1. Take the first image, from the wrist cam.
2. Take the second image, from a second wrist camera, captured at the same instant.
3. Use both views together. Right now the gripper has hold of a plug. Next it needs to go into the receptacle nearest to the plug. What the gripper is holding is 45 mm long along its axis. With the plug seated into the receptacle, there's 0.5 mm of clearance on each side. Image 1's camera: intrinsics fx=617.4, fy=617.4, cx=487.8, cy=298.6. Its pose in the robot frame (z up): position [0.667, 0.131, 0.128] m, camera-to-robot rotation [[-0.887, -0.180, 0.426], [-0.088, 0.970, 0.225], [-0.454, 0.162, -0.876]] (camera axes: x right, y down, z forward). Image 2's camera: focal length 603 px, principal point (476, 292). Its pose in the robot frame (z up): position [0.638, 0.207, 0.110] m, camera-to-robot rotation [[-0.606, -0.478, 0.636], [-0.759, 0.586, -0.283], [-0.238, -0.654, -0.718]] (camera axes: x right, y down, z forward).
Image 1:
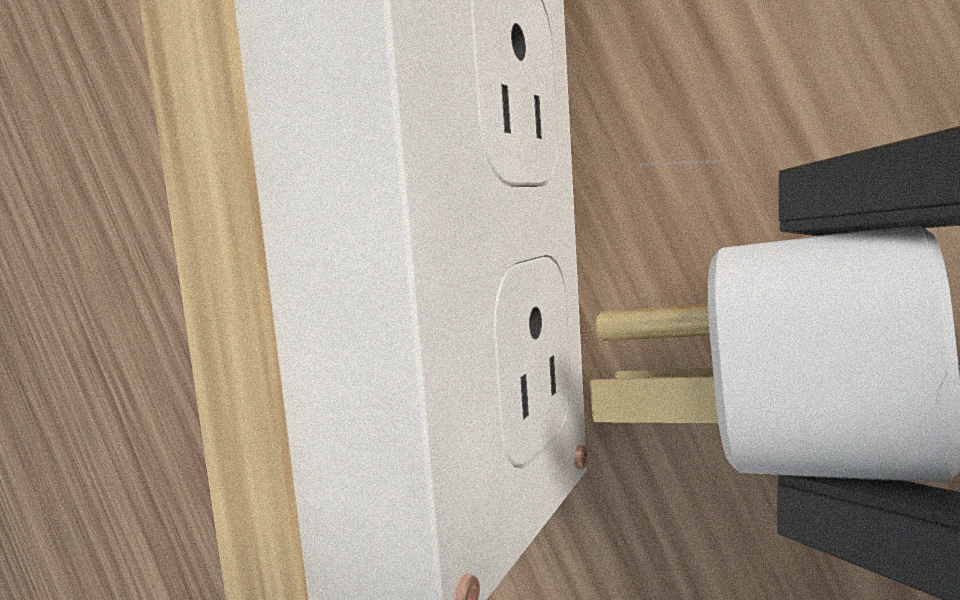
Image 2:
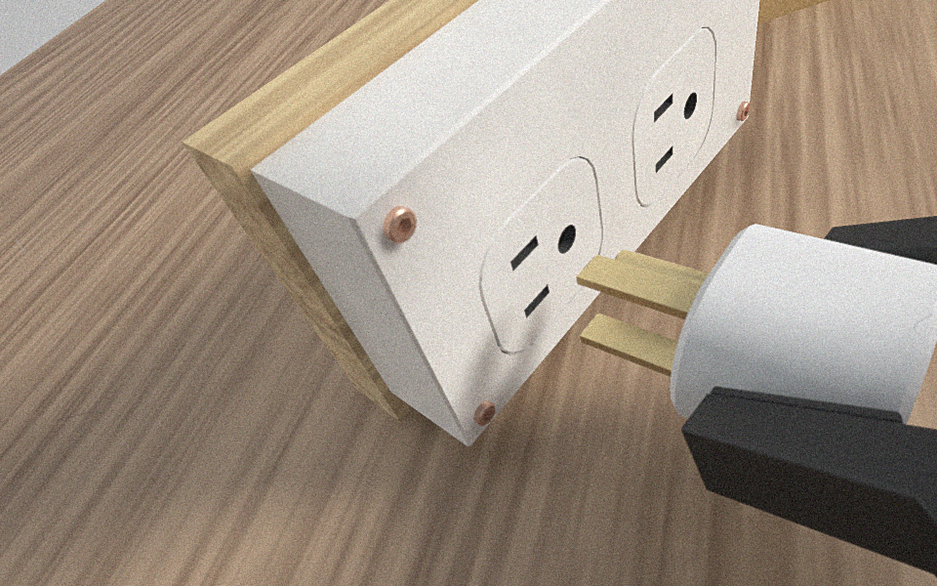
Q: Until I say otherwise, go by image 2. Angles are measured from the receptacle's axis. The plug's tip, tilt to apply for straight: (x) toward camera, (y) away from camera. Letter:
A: y

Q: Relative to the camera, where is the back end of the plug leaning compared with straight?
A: Away from the camera

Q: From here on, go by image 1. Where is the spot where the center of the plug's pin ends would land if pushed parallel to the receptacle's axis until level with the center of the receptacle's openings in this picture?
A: (536, 359)

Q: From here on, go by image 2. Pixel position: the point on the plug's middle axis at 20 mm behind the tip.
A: (720, 319)

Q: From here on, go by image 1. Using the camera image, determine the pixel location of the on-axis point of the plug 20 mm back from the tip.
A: (734, 357)

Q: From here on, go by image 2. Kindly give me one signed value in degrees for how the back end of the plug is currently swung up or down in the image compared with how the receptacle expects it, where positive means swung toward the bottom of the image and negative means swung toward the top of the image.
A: -4.6°

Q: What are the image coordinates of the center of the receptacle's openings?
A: (548, 259)

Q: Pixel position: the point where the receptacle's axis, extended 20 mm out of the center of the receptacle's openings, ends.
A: (646, 301)

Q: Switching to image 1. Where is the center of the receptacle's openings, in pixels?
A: (537, 356)

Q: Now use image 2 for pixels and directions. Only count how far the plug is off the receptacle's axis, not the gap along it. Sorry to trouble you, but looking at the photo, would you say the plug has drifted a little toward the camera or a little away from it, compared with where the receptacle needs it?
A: toward

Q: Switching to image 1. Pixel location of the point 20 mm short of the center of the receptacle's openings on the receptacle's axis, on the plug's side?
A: (655, 362)

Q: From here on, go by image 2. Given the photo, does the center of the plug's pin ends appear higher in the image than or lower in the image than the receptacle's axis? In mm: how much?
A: 0 mm

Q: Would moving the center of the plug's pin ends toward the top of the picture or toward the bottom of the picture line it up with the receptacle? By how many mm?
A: 0 mm

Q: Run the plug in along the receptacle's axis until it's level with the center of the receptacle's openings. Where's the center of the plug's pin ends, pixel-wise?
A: (546, 258)

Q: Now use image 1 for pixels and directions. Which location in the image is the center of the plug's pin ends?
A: (602, 362)

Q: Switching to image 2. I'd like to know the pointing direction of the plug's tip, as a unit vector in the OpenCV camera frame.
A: [-0.79, -0.30, 0.54]

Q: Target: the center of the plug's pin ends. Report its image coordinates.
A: (601, 281)

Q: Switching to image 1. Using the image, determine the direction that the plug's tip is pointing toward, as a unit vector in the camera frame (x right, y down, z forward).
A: [-0.87, 0.09, 0.48]

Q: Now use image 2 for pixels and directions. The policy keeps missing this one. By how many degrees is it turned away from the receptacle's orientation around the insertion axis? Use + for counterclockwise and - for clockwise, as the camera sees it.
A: -9.2°

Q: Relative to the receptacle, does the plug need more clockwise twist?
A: No.

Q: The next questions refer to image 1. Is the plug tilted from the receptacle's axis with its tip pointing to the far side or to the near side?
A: Far side

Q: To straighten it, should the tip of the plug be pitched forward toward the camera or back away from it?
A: The tip should be pitched forward toward the camera.
